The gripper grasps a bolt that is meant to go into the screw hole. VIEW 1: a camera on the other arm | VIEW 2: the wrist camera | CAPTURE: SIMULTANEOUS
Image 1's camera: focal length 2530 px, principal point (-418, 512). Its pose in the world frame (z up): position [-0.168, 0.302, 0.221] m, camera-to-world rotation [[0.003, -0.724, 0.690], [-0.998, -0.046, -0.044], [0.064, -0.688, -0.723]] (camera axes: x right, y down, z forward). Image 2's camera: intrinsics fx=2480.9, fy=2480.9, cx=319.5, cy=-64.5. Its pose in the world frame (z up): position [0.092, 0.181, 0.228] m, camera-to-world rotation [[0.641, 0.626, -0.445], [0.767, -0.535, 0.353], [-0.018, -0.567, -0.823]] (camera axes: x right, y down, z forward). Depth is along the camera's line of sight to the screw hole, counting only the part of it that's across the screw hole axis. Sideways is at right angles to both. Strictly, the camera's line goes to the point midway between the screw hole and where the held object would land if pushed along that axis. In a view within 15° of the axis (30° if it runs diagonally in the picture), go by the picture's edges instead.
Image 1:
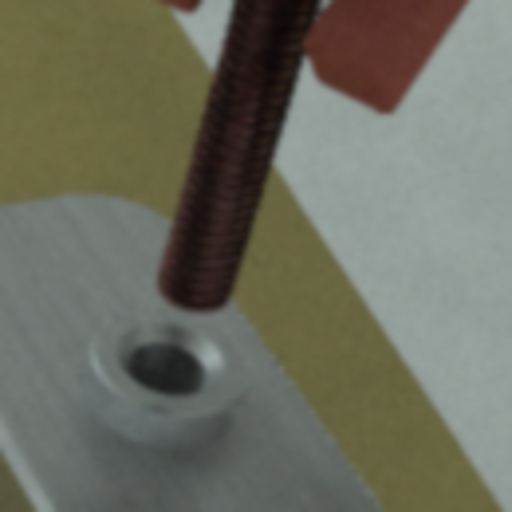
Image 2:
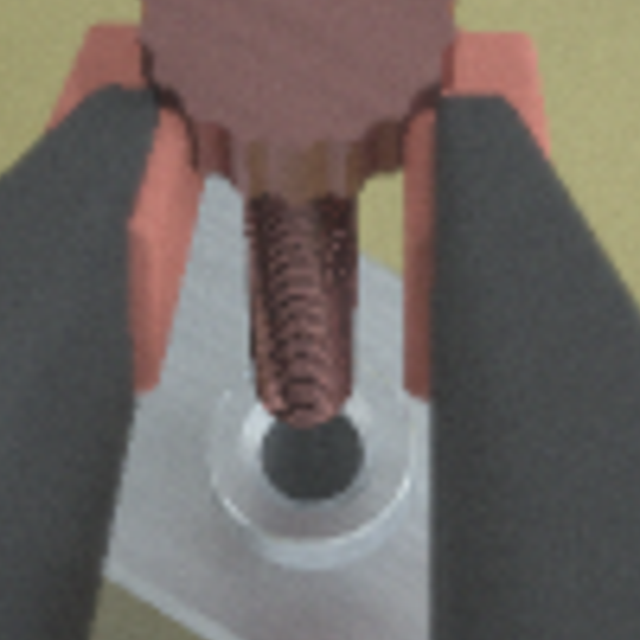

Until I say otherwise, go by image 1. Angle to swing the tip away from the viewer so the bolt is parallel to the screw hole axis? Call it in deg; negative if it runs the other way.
0
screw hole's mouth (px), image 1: (170, 359)
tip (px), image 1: (193, 290)
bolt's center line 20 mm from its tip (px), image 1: (238, 134)
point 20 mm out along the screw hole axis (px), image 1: (216, 213)
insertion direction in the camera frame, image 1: [-0.06, 0.69, 0.72]
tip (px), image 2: (303, 381)
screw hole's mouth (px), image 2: (311, 445)
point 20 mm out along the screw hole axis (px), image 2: (306, 336)
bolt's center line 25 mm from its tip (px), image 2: (301, 226)
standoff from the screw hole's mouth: 10.4 mm
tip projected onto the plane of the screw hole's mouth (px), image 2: (306, 435)
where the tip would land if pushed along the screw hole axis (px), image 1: (169, 364)
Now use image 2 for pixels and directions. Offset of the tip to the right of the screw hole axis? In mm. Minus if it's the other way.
-0.4
